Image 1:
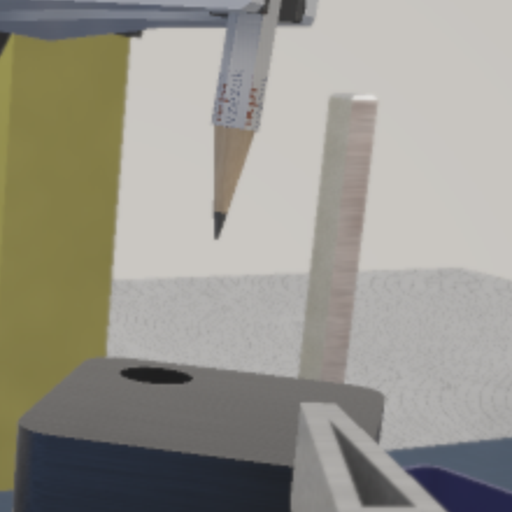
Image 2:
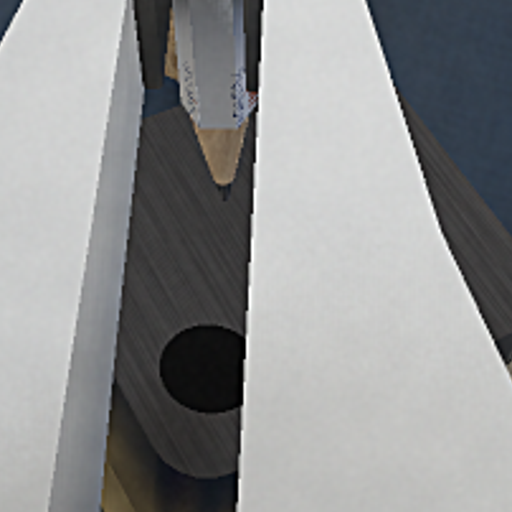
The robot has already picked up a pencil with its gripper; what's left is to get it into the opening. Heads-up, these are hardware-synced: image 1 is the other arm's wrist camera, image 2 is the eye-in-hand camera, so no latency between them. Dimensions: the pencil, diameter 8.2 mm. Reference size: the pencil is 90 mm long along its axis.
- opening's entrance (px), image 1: [156, 375]
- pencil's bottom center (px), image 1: [216, 239]
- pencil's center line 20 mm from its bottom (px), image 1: [236, 120]
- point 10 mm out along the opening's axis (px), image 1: [161, 320]
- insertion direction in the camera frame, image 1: [-0.07, 0.96, 0.28]
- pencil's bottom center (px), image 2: [224, 198]
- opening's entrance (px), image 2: [209, 368]
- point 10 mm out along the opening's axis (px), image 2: [215, 334]
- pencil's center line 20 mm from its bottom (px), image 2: [218, 94]
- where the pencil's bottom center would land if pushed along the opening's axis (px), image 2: [209, 300]
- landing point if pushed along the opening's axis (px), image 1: [202, 387]

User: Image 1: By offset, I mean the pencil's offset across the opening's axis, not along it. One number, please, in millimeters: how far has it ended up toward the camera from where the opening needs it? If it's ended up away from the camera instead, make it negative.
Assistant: +6 mm

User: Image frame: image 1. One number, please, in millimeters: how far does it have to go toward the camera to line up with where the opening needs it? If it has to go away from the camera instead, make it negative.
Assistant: -6 mm

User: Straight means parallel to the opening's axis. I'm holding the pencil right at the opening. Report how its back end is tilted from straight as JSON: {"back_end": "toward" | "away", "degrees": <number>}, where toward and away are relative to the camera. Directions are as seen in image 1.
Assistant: {"back_end": "away", "degrees": 5}

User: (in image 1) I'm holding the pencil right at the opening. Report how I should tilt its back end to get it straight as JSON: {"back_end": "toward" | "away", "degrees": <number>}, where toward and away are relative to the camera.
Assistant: {"back_end": "toward", "degrees": 5}

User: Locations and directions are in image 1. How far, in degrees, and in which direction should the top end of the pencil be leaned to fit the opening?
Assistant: 4° to the left

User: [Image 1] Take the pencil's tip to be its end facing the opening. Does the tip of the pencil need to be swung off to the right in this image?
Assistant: Yes.

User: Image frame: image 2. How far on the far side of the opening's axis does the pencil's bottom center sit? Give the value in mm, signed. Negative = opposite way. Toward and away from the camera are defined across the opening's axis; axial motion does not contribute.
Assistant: 10

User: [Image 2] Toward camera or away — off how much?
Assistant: 10 mm away from the camera.

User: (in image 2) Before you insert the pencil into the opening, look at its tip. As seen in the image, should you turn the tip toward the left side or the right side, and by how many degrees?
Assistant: The left side, 6 degrees
